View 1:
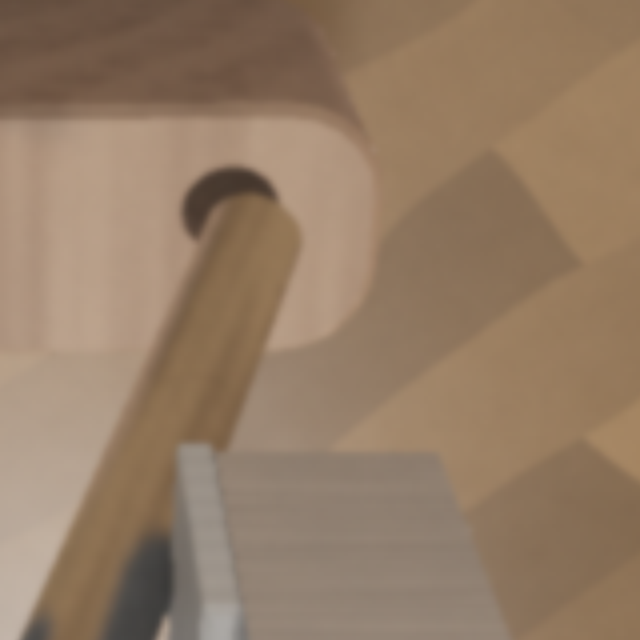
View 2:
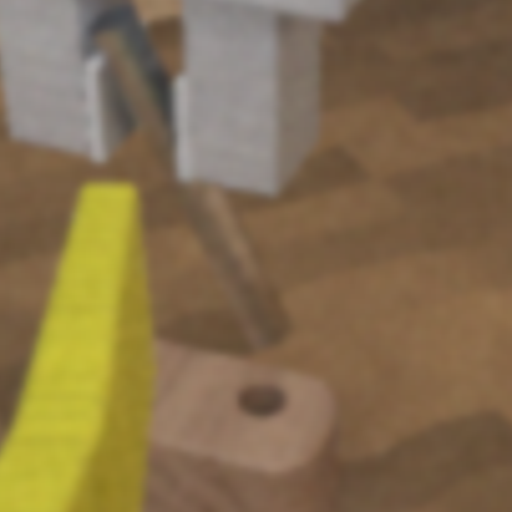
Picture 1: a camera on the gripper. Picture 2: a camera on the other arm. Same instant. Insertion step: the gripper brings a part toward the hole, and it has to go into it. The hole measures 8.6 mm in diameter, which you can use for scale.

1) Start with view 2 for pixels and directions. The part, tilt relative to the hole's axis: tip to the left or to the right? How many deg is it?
21 degrees right

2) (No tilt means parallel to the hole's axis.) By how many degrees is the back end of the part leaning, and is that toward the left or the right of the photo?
21°, toward the left.

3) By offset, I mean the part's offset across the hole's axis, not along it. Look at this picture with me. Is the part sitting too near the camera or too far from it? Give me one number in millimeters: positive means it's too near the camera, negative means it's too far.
-3.6 mm

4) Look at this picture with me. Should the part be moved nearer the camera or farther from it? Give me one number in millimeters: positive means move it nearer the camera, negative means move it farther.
+3.6 mm

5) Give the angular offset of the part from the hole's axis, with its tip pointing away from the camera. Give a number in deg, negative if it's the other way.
-1
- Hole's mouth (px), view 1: (230, 210)
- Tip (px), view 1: (254, 235)
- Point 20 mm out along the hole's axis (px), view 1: (259, 331)
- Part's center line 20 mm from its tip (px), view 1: (191, 390)
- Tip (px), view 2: (271, 333)
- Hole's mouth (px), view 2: (262, 400)
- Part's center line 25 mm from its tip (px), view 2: (213, 218)
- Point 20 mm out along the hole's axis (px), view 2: (260, 309)
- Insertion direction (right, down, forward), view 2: [-0.01, 0.76, 0.65]
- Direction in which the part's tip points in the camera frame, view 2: [0.34, 0.72, 0.61]
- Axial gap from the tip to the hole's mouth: 12.0 mm
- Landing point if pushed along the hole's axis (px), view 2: (272, 386)
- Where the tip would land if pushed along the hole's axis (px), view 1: (237, 168)

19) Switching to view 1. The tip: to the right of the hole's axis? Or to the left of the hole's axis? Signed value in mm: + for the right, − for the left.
1.4

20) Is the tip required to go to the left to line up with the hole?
Yes
